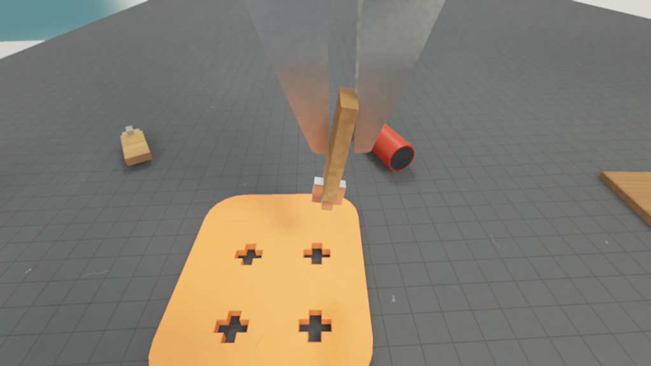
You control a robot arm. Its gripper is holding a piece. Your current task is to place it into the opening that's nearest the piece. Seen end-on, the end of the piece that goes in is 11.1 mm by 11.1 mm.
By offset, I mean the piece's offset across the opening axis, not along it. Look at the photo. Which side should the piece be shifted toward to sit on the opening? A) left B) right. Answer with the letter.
A
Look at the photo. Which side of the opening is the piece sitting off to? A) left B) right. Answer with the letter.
B
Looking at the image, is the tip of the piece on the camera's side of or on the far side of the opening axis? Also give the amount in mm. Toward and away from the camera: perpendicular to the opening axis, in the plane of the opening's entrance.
1.2 mm to the camera's side
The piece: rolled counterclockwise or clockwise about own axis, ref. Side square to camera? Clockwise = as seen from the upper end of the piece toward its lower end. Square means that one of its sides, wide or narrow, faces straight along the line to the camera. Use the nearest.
counterclockwise
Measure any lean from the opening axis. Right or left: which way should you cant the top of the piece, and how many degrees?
Left, 10 degrees
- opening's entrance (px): [316, 252]
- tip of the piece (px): [326, 200]
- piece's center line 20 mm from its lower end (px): [335, 155]
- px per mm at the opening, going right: 2.3
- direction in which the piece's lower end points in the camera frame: [-0.16, 0.77, 0.61]
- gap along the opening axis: 31.6 mm
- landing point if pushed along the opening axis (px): [327, 254]
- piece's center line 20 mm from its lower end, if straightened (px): [325, 155]
